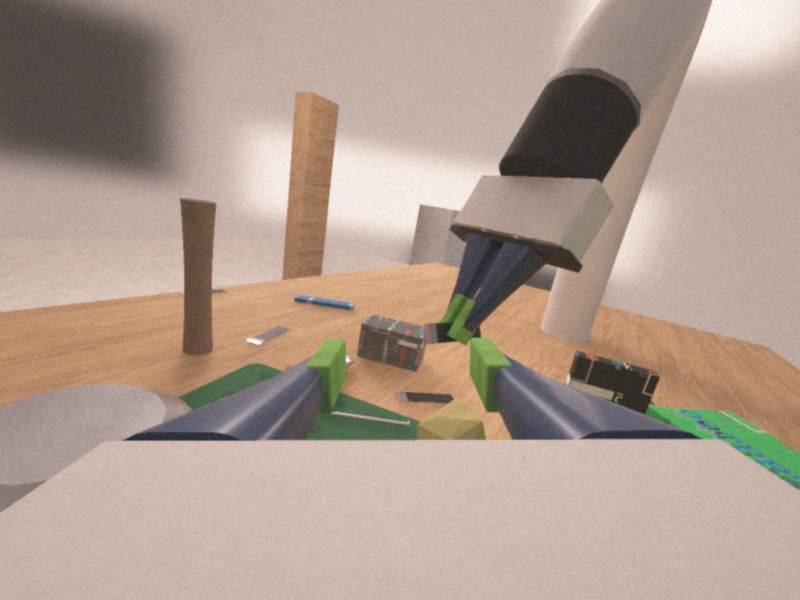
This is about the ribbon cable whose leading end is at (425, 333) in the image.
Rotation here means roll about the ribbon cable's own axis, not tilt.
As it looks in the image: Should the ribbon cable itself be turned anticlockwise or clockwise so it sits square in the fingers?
Clockwise

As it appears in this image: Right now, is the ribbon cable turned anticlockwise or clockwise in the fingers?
Anticlockwise
